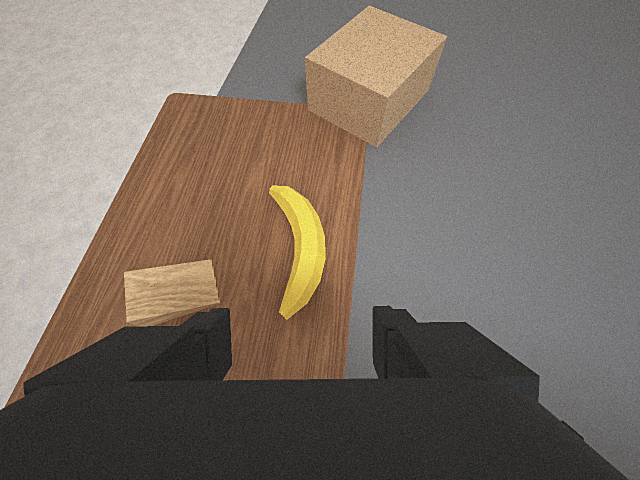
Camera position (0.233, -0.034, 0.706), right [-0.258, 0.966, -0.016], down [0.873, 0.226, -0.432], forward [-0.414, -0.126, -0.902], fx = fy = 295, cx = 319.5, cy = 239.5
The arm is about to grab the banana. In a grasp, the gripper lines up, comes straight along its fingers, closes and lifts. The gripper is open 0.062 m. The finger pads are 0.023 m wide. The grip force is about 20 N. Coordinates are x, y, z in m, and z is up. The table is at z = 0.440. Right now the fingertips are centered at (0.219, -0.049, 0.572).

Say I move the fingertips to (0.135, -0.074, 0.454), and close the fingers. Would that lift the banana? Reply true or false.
true

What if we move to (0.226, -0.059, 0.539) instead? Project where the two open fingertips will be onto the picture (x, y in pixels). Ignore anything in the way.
(225, 354) and (340, 352)

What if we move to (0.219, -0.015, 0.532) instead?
(309, 363) and (422, 361)
